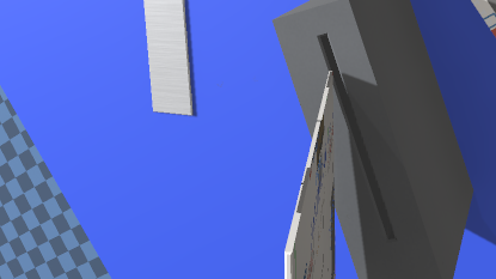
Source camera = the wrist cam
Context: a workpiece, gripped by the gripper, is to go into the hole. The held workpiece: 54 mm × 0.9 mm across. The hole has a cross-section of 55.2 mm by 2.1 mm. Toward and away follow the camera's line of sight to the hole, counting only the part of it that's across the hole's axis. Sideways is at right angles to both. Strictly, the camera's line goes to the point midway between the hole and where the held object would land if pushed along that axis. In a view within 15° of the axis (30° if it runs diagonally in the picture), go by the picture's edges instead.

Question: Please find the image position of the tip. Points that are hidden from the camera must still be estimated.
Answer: (332, 173)
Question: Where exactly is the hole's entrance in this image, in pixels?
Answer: (357, 138)
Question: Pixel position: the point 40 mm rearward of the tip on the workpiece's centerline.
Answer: (321, 259)
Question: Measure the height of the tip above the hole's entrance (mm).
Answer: 3 mm
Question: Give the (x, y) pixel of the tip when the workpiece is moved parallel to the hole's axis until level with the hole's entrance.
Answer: (336, 168)
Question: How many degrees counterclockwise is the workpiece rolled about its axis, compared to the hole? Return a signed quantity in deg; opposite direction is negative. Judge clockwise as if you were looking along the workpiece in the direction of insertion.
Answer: -18
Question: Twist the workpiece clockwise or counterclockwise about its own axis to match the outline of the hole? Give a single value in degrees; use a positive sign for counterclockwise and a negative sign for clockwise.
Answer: 18
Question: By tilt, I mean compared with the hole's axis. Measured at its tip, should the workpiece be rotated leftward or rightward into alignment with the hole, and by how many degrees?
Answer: Rightward, 11°
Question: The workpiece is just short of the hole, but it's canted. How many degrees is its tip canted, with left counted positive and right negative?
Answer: +11°
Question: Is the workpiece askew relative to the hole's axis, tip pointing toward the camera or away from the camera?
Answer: away
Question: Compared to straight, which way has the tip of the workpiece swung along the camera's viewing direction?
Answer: Away from the camera
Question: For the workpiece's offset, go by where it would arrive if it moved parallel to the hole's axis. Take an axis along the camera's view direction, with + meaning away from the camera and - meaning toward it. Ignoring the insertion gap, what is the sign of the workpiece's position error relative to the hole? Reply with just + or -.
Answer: +
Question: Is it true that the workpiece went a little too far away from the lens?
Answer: Yes
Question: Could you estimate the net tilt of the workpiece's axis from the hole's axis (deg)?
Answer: 16 degrees
